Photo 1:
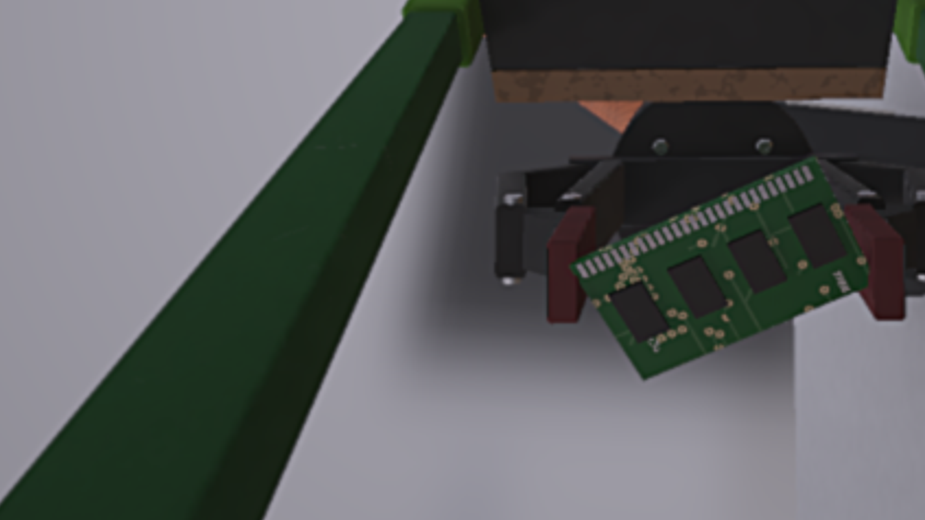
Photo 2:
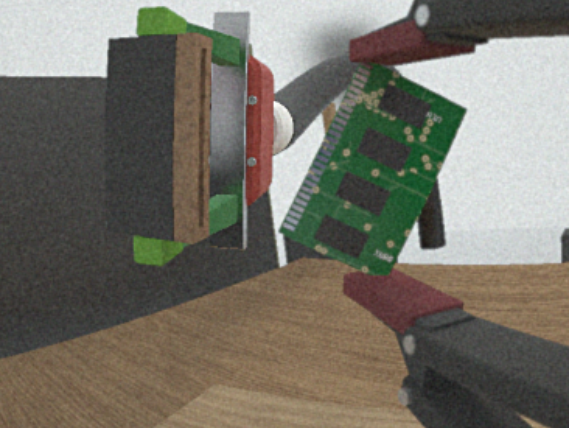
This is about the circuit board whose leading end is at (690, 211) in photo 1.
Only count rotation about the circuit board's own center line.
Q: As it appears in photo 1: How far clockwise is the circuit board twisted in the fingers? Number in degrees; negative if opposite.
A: -4
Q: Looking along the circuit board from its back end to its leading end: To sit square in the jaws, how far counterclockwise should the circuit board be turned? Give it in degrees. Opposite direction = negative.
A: 4
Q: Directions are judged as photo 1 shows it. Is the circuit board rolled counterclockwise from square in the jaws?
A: yes
